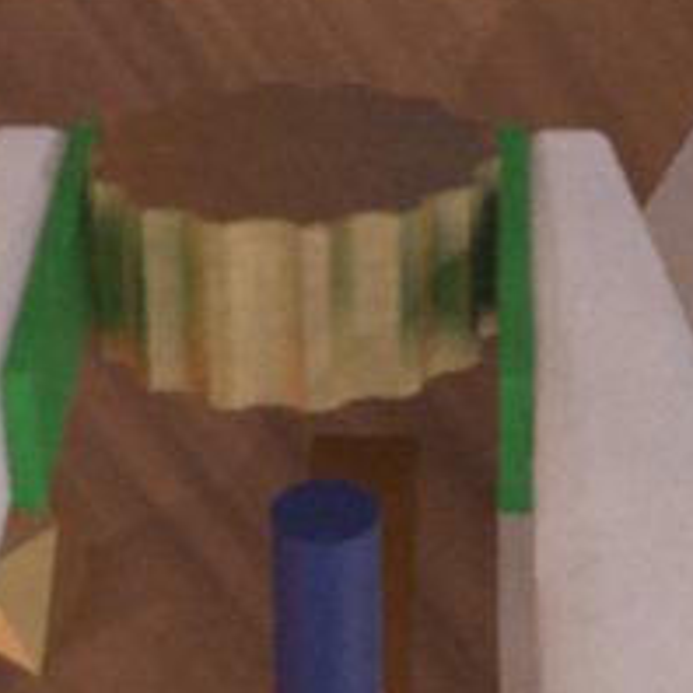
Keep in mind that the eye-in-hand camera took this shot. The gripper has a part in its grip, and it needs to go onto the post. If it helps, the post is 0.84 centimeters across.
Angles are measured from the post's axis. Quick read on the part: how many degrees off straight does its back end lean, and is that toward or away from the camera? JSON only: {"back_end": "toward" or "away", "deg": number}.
{"back_end": "away", "deg": 7.9}
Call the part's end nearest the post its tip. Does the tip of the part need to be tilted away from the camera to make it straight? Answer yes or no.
yes
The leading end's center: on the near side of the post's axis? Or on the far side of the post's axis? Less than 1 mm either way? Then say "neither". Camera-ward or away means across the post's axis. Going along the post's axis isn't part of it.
near side
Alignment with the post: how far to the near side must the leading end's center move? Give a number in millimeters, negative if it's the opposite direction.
-3.4
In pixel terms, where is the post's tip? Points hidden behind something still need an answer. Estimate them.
x=325, y=510
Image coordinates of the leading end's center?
x=297, y=321
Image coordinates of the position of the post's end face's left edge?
x=269, y=512
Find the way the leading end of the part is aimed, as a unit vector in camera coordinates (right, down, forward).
[0.00, 0.95, 0.33]
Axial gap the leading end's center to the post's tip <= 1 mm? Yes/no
no
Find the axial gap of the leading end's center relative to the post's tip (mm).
19.1 mm
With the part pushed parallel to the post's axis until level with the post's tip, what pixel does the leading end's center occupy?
x=301, y=539
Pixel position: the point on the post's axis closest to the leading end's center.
x=322, y=295
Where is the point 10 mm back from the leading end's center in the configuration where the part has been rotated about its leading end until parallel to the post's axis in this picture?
x=294, y=198
